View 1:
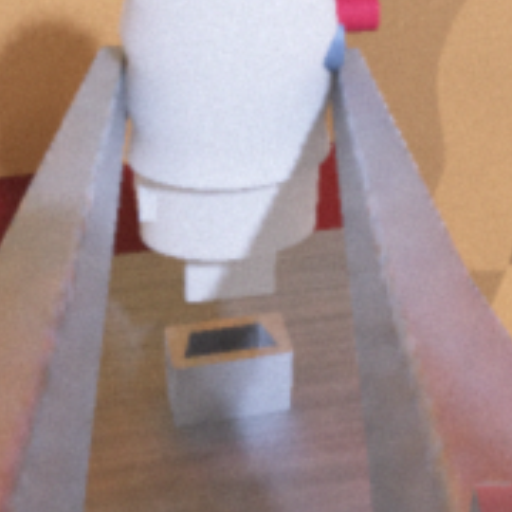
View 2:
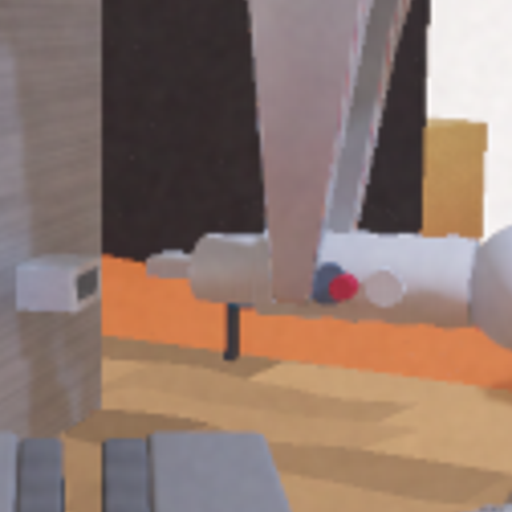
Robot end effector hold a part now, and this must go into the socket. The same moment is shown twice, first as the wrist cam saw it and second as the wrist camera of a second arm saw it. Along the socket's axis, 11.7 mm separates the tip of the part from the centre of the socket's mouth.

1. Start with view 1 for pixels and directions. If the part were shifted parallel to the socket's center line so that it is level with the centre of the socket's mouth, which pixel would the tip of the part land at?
(228, 363)

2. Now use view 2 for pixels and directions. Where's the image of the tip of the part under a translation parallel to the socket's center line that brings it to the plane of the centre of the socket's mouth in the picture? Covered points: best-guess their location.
(88, 260)

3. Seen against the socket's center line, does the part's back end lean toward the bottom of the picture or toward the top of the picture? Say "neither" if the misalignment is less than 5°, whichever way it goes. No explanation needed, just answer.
neither

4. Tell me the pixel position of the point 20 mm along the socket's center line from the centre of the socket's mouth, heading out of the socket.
(200, 291)

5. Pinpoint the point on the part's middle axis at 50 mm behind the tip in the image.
(459, 283)

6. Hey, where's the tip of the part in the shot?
(154, 264)

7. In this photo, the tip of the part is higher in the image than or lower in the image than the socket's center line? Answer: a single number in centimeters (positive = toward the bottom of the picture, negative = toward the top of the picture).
-0.4

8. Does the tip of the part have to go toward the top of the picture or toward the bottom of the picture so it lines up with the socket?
Down

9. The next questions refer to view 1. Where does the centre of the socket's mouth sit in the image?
(228, 339)

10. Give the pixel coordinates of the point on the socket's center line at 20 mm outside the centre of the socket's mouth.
(228, 209)

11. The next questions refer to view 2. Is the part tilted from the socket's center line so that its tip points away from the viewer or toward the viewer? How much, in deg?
0°

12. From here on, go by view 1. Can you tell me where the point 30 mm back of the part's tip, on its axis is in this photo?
(229, 59)

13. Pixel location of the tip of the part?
(228, 289)

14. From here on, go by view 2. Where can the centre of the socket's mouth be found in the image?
(86, 284)
